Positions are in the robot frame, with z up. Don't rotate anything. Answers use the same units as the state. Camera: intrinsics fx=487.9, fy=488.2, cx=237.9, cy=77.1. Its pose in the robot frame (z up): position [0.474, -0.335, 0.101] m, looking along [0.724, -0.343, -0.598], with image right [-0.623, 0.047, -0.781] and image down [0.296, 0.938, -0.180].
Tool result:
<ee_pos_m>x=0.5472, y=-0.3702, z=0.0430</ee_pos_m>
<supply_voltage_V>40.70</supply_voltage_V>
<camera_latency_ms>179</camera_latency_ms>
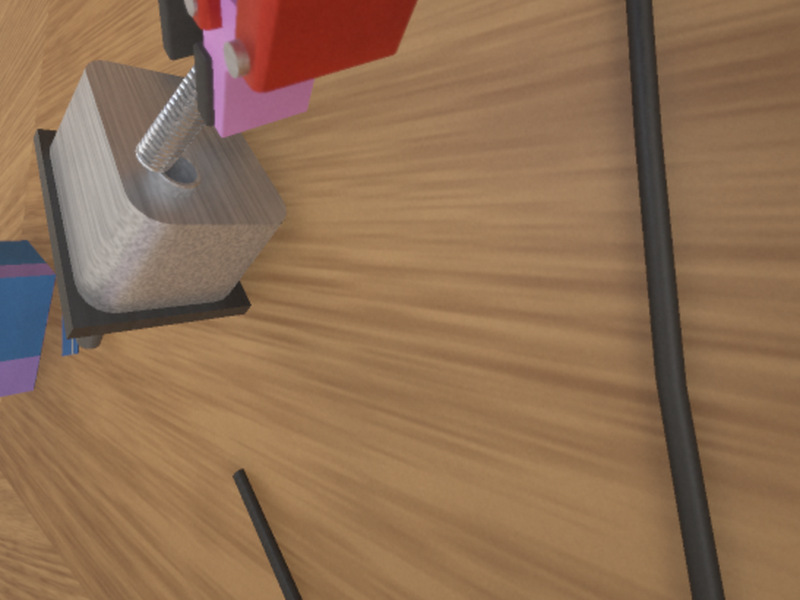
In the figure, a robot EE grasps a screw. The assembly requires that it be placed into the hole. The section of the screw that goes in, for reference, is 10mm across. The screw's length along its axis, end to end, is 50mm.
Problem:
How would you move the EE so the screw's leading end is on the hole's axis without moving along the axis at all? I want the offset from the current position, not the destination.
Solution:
x=-0.0014, y=0.0019, z=-0.0066
